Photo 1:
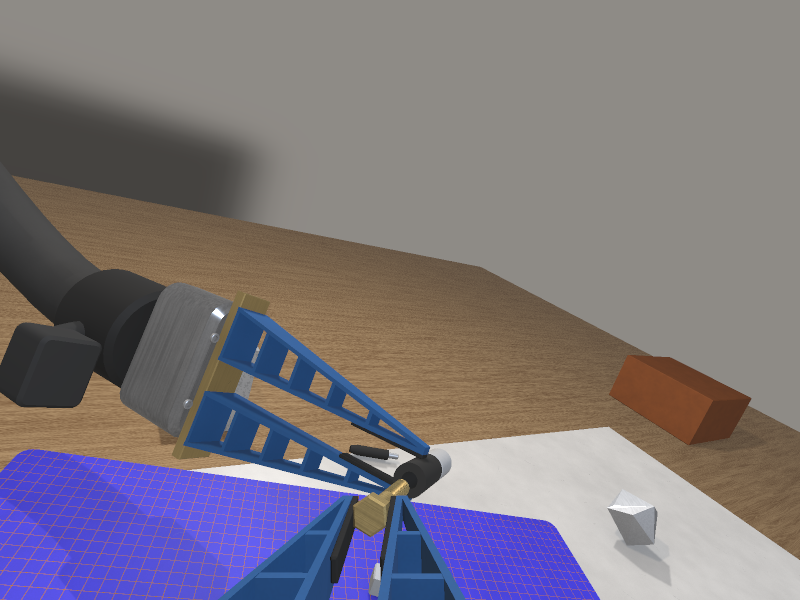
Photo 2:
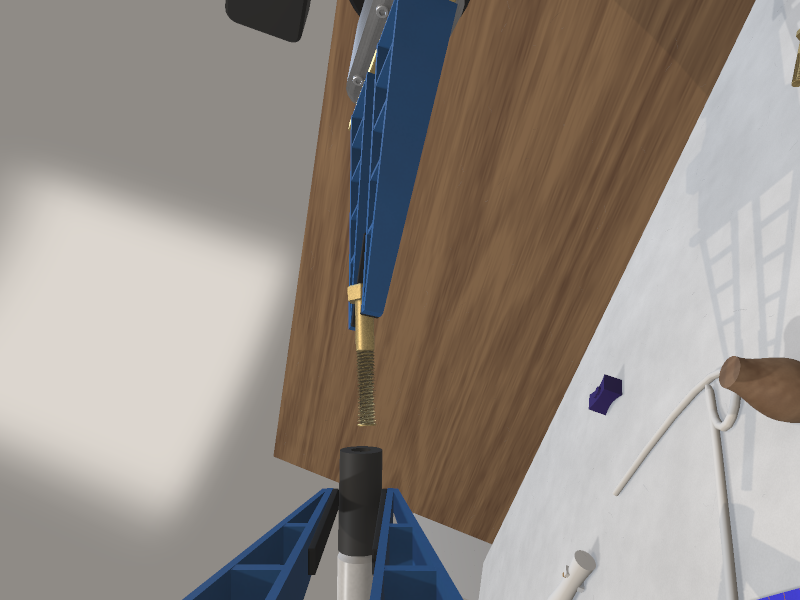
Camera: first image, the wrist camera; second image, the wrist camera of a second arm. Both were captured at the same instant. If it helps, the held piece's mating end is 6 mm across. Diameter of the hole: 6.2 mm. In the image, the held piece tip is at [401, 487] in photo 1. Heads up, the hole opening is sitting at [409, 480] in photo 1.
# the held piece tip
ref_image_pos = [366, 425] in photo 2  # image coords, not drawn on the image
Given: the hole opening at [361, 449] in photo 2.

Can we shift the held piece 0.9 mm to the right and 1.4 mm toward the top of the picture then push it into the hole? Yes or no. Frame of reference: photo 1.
No. Swing the held piece's tail end 5° to the left, pivoting on its tip. Then make that move, and push it straight in.
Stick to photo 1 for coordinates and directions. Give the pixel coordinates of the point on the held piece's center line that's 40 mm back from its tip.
[372, 513]
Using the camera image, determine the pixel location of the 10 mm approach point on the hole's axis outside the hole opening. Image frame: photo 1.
[401, 485]
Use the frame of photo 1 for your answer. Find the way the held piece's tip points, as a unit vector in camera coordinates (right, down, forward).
[0.21, 0.20, 0.96]
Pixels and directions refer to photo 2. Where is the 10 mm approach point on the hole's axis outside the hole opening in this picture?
[361, 415]
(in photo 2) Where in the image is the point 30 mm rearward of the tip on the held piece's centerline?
[364, 327]
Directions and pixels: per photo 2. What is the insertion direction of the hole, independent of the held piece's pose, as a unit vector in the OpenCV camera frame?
[-0.01, 0.99, -0.13]
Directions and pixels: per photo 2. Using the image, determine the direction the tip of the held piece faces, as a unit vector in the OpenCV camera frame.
[0.04, 0.98, -0.21]
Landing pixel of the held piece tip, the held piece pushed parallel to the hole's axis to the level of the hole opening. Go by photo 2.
[366, 450]
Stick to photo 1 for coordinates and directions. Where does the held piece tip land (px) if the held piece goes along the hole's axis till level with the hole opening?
[407, 484]
